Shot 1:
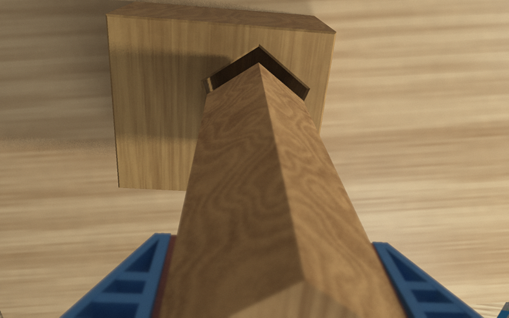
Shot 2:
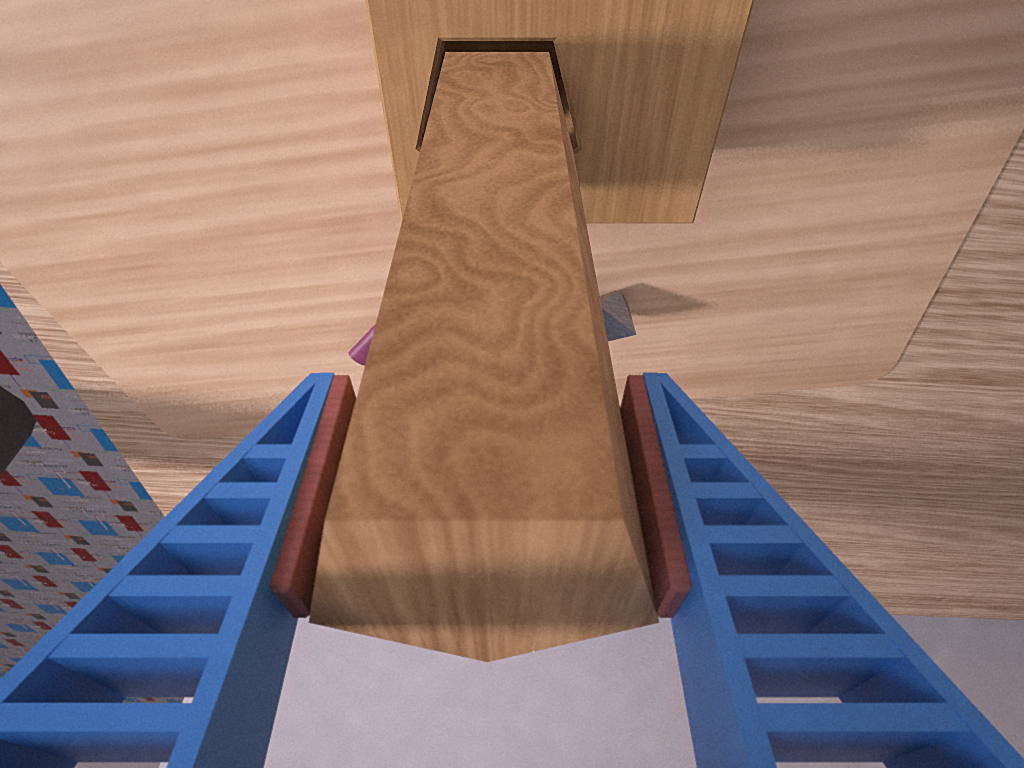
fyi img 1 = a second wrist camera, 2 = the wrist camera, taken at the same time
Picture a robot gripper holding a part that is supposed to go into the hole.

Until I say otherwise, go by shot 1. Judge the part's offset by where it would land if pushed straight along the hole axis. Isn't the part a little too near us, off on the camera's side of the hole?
No
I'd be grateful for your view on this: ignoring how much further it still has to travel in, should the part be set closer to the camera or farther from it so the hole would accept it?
closer
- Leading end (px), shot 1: (254, 112)
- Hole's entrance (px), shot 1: (254, 102)
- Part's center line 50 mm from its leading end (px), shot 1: (260, 168)
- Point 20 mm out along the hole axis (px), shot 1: (256, 118)
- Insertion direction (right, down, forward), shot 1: [-0.04, -0.44, 0.90]
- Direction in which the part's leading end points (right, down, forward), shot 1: [-0.04, -0.44, 0.90]
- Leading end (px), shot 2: (498, 124)
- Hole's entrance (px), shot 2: (498, 121)
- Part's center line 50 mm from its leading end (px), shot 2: (494, 231)
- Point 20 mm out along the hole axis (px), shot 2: (497, 154)
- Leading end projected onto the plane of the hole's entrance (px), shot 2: (498, 113)
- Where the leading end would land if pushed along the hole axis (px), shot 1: (253, 106)
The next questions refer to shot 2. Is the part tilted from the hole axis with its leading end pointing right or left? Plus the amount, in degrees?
0°
